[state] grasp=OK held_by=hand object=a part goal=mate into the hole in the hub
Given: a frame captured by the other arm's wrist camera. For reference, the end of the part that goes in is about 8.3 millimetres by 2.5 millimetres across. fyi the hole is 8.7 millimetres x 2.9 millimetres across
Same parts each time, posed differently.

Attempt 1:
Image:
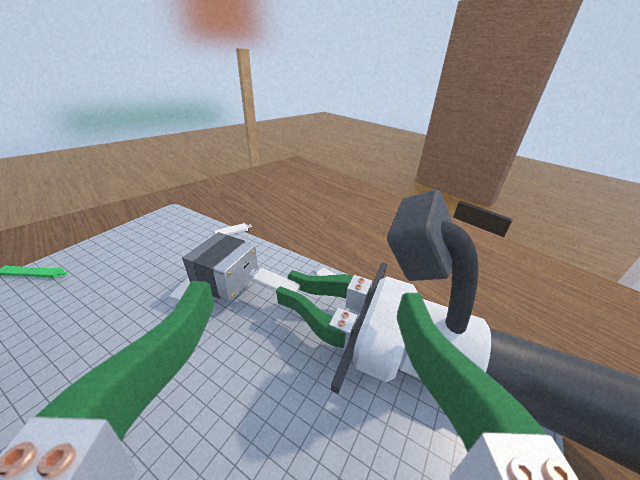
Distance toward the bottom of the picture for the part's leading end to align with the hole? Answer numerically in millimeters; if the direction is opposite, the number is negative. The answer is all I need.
-4
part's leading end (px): [251, 271]

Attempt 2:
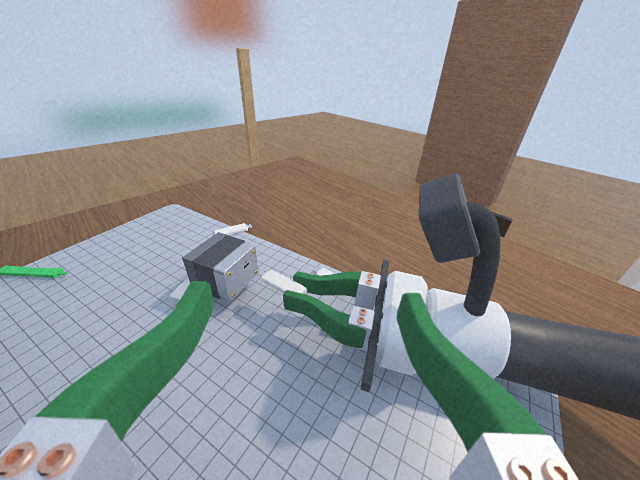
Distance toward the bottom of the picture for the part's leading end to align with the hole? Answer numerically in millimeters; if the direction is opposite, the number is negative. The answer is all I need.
-1
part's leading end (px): [260, 272]

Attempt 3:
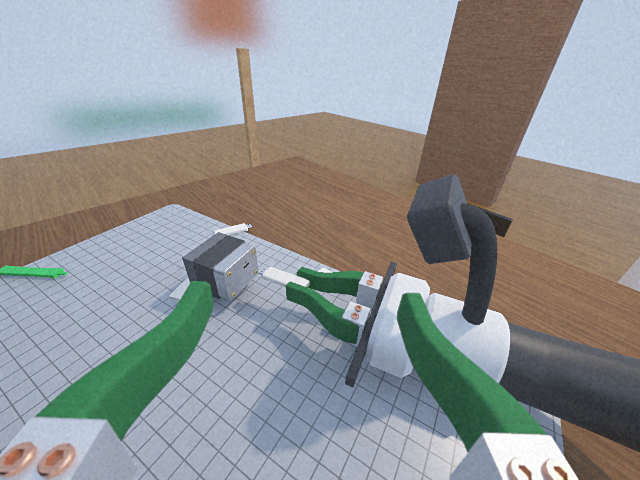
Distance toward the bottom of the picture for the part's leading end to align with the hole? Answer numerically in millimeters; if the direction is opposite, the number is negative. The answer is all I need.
0
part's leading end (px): [260, 270]
